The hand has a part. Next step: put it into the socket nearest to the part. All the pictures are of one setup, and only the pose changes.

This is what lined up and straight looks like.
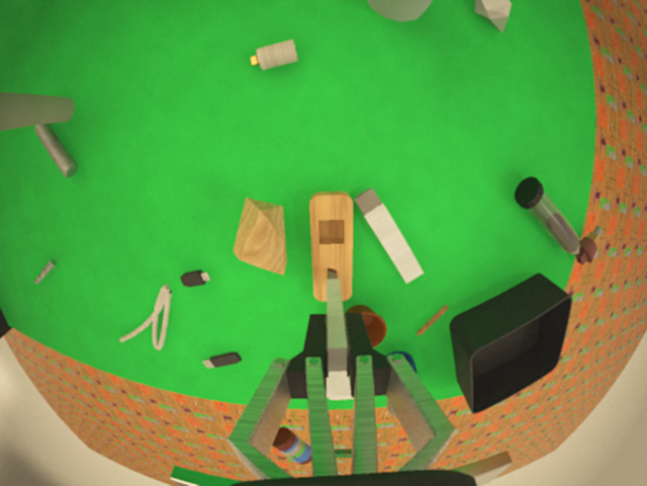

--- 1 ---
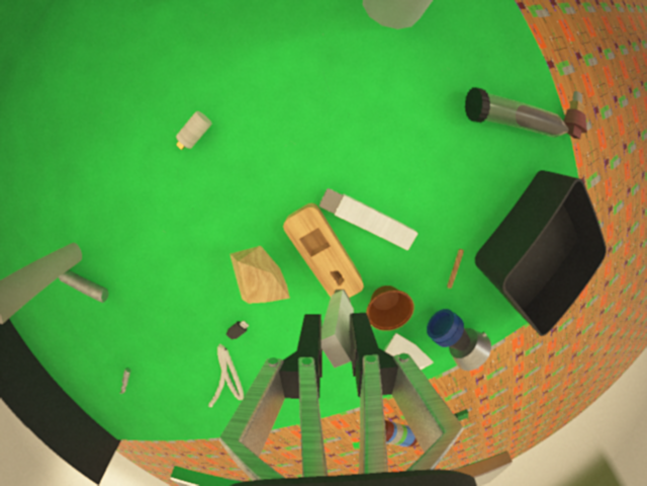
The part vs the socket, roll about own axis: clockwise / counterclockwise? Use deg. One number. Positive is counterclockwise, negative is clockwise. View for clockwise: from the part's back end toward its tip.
-1
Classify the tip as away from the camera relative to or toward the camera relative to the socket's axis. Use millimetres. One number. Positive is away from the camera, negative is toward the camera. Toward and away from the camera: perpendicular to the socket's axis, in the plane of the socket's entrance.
5.8
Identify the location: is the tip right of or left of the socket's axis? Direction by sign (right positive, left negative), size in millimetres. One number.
2.8
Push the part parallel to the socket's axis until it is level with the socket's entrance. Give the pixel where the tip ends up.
[341, 283]

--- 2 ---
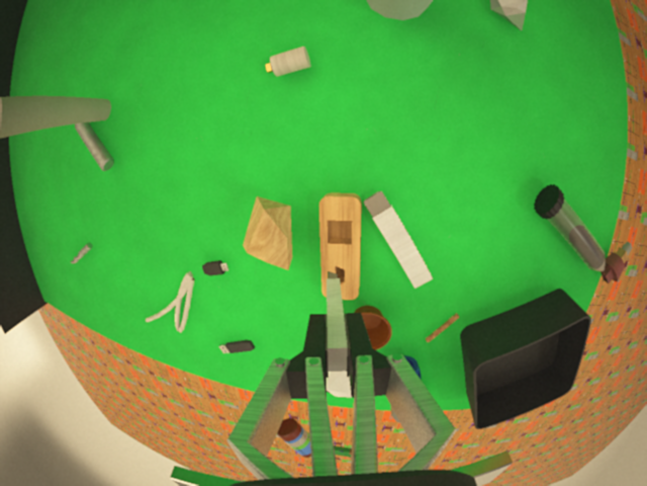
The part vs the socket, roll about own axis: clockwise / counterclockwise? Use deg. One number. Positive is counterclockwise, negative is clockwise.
0
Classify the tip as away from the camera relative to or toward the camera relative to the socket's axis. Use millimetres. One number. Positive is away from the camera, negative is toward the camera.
-1.3
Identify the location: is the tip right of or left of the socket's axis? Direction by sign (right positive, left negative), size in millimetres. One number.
-5.0
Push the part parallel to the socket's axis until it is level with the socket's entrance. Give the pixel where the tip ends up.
[334, 273]

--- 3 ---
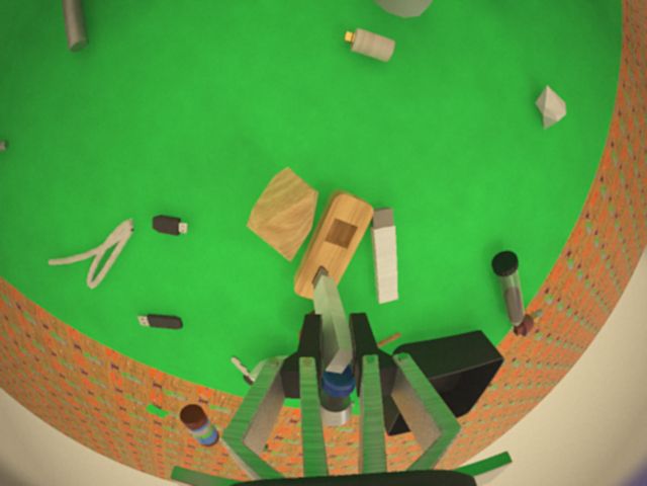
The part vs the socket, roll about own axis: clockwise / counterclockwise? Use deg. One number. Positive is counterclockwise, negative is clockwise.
0
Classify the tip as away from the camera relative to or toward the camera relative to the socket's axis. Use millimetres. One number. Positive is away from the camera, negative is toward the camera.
0.0
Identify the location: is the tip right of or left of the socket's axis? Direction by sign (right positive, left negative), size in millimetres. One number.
0.0
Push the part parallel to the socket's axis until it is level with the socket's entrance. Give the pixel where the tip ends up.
[320, 276]

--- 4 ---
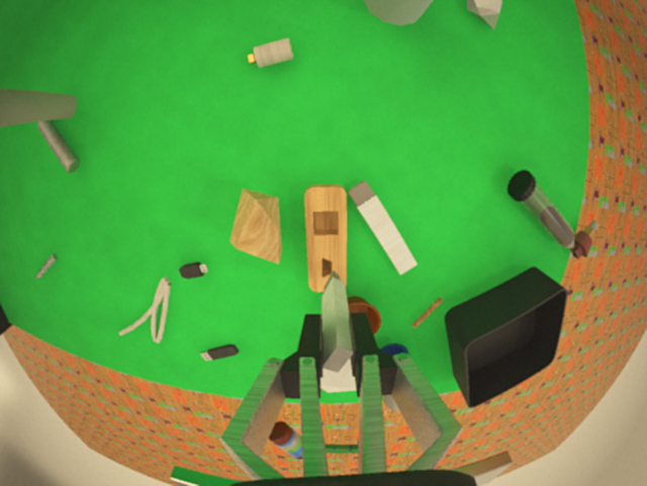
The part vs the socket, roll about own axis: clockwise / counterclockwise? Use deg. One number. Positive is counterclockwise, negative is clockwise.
-28
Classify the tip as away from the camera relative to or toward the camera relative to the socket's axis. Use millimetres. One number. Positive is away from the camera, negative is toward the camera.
5.0
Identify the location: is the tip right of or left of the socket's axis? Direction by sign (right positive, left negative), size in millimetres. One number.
4.1
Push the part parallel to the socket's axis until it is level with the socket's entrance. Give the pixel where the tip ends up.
[332, 273]

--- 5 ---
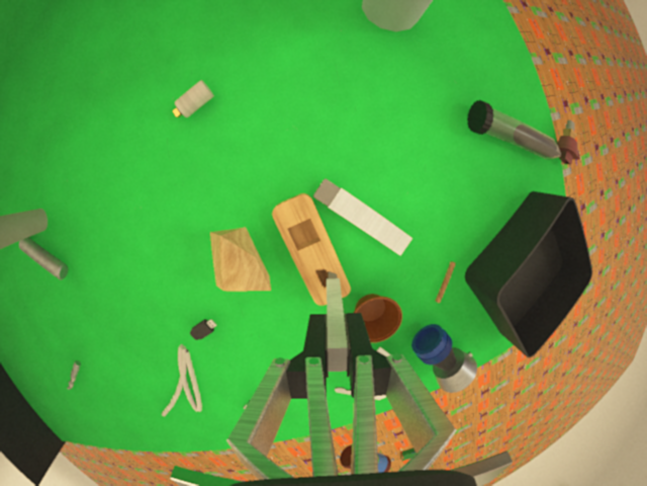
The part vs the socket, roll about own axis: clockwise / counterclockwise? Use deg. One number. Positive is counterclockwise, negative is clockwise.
-22
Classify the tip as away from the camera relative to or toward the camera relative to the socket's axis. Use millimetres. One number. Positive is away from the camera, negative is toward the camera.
3.1
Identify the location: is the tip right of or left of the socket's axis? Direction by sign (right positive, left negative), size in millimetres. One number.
6.0
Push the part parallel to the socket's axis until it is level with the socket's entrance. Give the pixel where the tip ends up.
[332, 279]

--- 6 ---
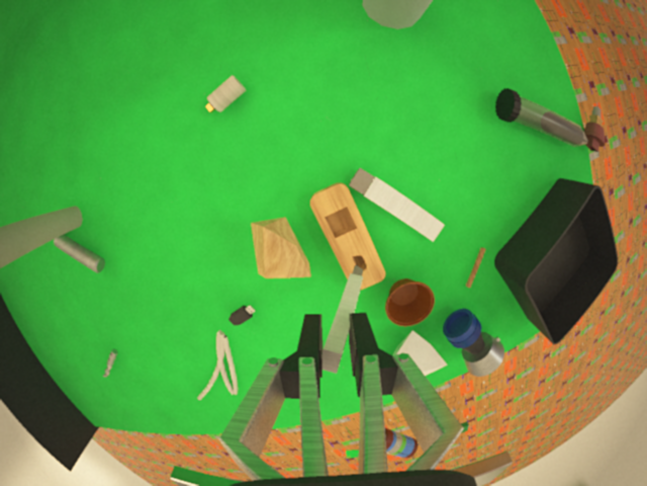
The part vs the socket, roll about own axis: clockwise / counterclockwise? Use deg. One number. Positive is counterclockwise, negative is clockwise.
-34
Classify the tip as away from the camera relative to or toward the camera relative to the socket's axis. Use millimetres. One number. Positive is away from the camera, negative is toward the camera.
2.2
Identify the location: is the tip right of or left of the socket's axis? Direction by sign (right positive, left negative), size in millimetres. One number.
-4.5
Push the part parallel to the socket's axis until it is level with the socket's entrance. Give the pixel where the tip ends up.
[355, 267]

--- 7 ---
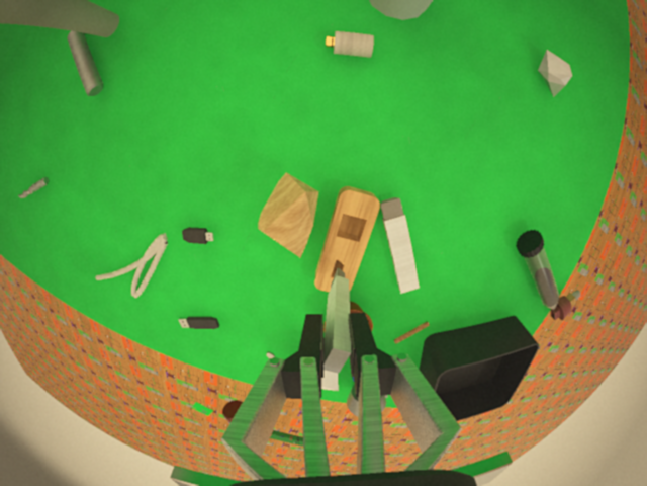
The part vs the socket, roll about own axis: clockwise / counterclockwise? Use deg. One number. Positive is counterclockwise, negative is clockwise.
-4
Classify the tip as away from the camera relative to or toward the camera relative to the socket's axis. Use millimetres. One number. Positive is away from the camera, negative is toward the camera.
0.0
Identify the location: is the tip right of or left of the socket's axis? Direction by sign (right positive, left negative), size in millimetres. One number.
0.1
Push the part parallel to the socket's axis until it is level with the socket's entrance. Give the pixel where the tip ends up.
[337, 270]
